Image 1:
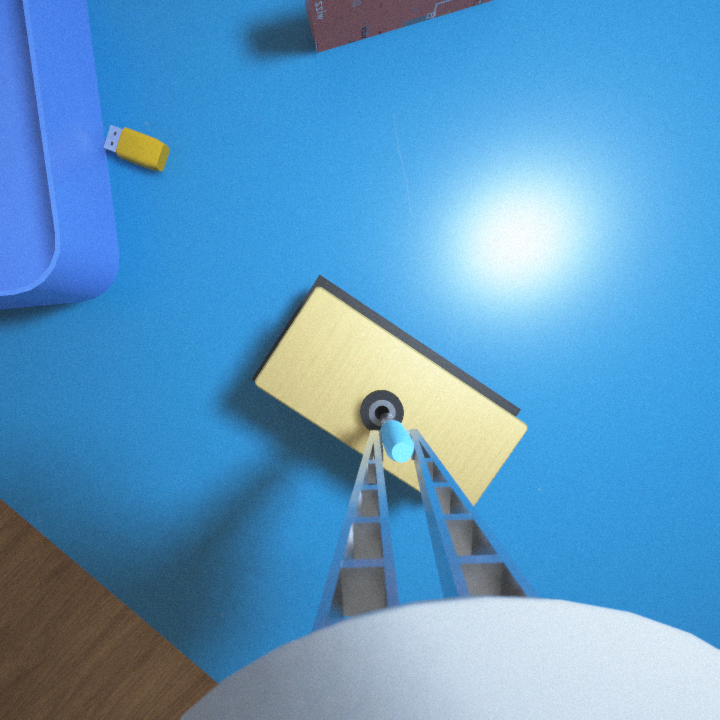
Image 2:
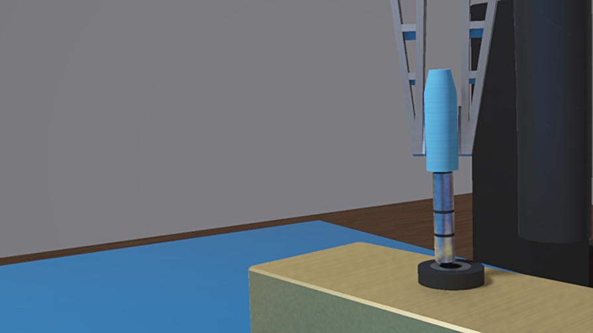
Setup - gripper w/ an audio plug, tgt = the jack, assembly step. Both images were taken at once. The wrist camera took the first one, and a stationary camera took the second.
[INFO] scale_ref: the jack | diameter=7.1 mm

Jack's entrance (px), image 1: [382, 413]
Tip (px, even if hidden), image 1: [386, 419]
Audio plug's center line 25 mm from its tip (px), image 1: [391, 430]
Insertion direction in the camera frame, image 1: [-0.01, -0.07, 1.00]
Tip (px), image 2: [445, 262]
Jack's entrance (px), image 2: [450, 266]
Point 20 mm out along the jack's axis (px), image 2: [449, 202]
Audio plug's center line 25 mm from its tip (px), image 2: [443, 185]
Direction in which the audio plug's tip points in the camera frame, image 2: [0.05, 0.99, 0.13]
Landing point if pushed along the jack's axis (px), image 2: [445, 263]
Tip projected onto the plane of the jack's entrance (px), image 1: [386, 419]
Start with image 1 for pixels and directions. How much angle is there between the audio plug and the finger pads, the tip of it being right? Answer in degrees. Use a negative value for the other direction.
-1
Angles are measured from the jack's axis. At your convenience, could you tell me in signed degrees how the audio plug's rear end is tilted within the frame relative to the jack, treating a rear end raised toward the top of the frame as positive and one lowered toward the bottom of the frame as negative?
+2°
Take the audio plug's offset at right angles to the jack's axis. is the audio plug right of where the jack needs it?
yes
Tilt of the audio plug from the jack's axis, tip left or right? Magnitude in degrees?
1° left
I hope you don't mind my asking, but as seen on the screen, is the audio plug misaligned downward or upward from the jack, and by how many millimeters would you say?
Downward, 2.9 mm
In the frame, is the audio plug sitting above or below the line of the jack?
Below
